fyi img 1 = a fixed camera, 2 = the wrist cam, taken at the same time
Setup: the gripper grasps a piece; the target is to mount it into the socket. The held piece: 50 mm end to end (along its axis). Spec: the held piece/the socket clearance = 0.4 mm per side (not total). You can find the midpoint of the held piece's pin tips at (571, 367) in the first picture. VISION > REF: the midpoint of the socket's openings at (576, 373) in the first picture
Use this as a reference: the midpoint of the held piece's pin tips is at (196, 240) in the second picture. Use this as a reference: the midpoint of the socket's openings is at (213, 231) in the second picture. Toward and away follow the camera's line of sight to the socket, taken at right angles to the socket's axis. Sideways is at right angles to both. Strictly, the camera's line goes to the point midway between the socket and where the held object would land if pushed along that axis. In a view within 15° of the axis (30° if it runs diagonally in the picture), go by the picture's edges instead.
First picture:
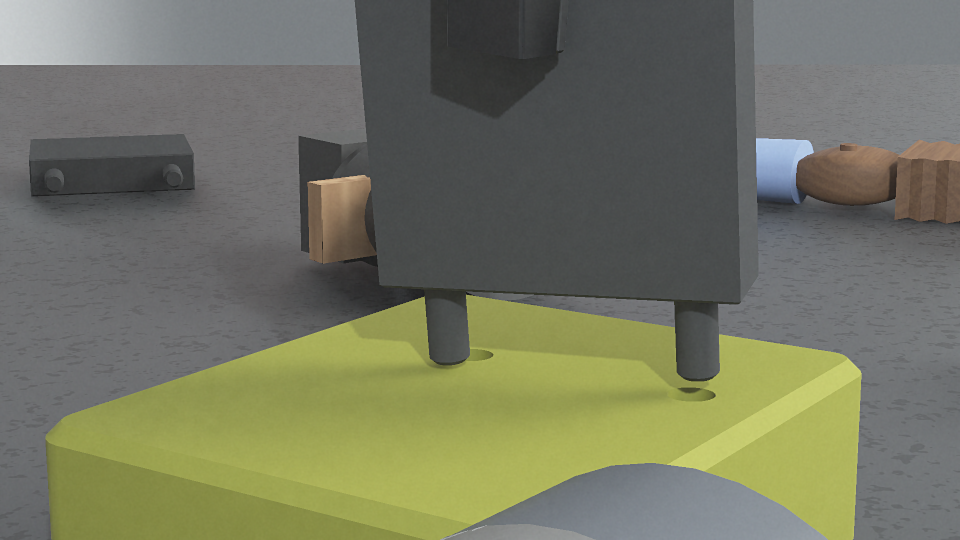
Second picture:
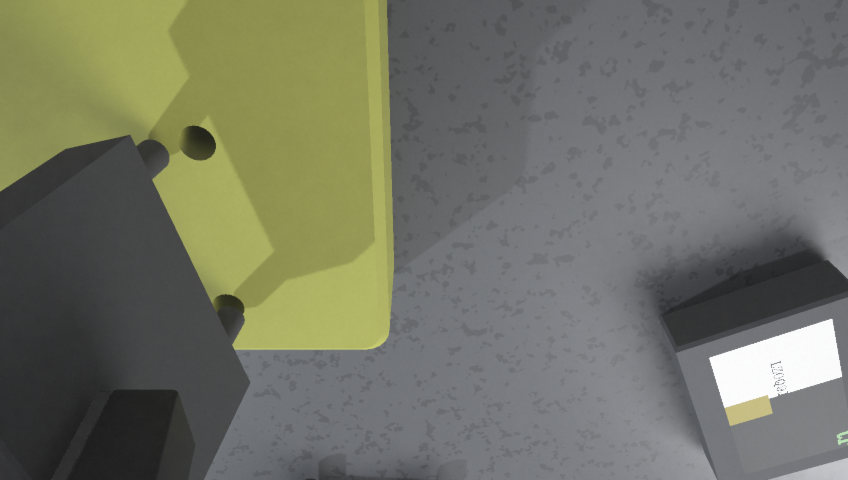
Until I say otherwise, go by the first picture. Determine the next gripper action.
Swing the piece's back end 3° to the right and 5° further from the camera, pivoting on its leading end. Roll it 14° clockwise, as seen from its back end. Move the piece 0.7 mm to the right and 2.6 mm further from the camera. Then slide it straight in.
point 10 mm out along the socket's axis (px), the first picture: (577, 293)
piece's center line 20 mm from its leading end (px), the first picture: (562, 206)
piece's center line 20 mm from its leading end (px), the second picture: (137, 312)
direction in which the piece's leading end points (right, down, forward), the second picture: [0.10, -0.50, 0.86]
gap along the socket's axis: 1.5 mm
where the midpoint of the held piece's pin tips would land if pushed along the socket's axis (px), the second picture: (199, 235)
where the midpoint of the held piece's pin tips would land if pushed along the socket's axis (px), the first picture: (570, 379)

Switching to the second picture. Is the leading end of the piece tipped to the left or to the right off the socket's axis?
right
